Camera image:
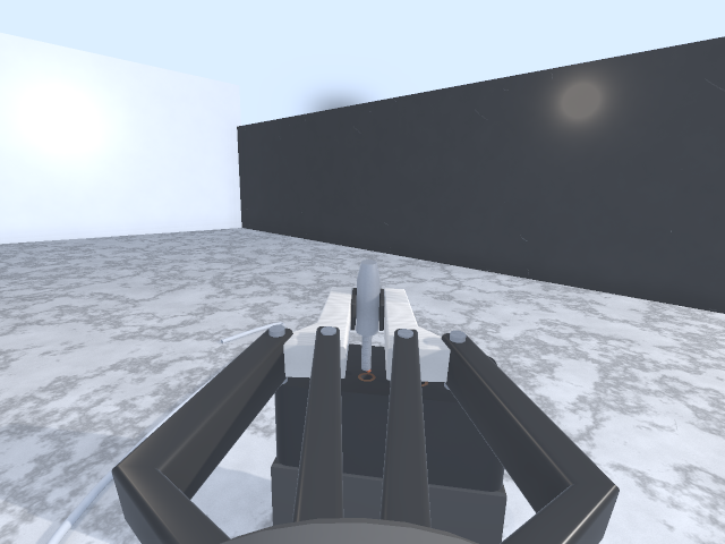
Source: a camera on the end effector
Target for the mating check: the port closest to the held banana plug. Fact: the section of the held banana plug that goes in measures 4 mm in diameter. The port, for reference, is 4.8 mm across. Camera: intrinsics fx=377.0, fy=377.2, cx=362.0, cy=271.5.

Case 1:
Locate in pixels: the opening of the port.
[366, 377]
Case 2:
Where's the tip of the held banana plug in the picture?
[365, 369]
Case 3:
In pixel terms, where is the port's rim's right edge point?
[372, 377]
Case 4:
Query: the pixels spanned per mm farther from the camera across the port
1.2
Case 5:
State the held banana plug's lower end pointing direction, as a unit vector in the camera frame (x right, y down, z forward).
[-0.02, 0.94, 0.35]
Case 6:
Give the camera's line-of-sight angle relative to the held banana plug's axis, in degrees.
55.0
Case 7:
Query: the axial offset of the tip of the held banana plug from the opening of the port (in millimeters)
3
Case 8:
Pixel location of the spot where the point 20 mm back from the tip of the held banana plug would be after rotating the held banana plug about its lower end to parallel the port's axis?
[367, 323]
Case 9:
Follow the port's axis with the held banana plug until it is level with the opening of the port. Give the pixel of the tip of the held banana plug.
[365, 376]
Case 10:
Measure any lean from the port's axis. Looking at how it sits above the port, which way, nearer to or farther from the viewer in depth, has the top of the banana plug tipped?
Toward the viewer
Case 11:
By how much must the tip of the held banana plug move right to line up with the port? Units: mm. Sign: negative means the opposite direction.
0
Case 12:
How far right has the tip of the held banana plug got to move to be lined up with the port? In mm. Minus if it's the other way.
0
